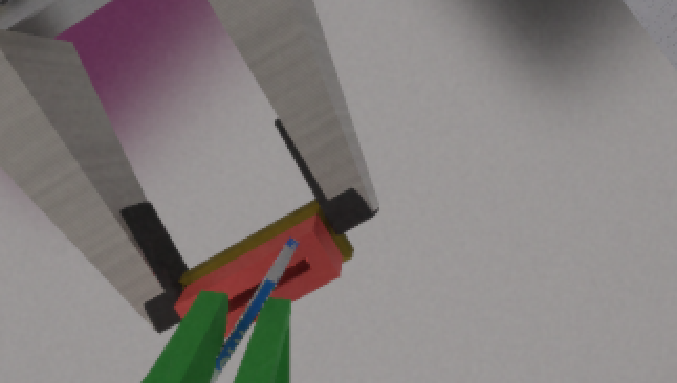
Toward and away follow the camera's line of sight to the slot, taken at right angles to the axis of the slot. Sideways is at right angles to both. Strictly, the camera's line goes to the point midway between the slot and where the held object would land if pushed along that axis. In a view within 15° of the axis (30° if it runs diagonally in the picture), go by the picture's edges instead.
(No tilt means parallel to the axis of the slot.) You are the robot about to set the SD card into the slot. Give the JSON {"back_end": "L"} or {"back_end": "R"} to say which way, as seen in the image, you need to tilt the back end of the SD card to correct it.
{"back_end": "R"}

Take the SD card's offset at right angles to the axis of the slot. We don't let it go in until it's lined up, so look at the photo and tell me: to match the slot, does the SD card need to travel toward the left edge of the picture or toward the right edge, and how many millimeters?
Toward the left edge, 1.2 mm

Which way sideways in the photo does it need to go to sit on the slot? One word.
left

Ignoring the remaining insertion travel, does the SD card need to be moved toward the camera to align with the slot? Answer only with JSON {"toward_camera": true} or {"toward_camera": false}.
{"toward_camera": false}

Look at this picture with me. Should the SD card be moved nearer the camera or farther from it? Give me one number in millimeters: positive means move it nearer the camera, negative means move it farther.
-1.4 mm

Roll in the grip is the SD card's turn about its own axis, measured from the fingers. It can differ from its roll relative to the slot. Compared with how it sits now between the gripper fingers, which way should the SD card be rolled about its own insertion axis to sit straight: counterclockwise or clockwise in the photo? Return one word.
counterclockwise

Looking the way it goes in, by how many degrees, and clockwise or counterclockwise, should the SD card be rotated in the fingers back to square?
It should be rotated 26.2° counterclockwise back to square.

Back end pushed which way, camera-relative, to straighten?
Away from the camera.

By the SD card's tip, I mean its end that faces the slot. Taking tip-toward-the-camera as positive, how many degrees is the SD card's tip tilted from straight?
-2.3 degrees

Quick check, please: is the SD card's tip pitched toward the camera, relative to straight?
No

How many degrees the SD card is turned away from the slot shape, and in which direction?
28.3° counterclockwise

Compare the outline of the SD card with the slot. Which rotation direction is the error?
Counterclockwise
